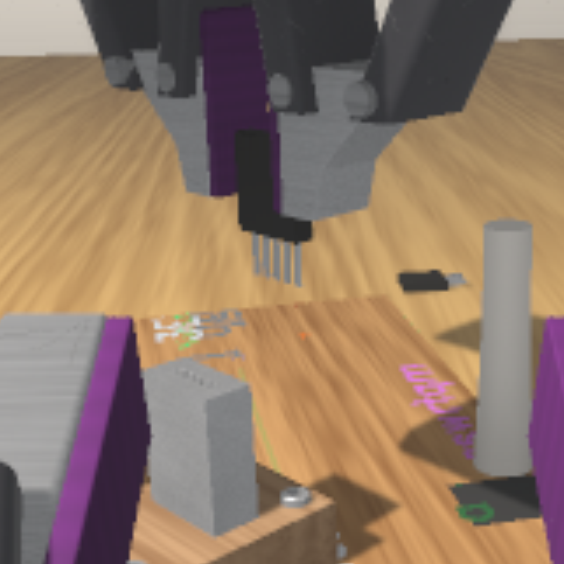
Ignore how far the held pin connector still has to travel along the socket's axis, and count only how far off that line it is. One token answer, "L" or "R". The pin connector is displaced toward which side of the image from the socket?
R

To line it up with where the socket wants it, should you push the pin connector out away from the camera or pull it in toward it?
Push out

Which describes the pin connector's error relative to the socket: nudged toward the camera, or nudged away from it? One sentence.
It's nudged toward the camera.

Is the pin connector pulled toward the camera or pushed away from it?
pulled
